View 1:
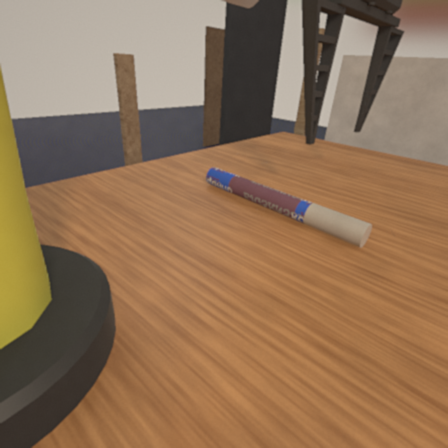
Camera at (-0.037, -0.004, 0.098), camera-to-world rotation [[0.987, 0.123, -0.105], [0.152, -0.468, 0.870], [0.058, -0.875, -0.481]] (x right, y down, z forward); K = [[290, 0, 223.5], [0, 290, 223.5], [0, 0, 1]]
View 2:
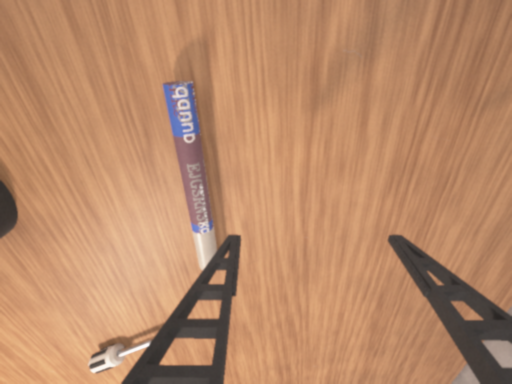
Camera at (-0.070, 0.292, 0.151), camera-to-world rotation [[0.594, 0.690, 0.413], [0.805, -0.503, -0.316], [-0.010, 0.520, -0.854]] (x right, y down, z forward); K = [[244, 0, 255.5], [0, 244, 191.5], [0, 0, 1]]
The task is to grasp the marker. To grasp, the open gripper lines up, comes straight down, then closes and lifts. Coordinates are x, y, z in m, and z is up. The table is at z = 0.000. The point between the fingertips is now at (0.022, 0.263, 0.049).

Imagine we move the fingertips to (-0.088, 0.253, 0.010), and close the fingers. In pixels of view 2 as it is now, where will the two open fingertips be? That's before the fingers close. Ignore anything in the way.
(97, 64) and (254, 63)

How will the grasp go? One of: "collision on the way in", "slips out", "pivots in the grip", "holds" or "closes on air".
closes on air

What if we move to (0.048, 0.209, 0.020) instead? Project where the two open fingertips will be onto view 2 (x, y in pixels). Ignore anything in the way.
(208, 263) and (313, 263)

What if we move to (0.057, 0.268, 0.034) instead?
(280, 251) and (404, 251)

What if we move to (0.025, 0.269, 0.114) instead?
(247, 370) and (499, 372)
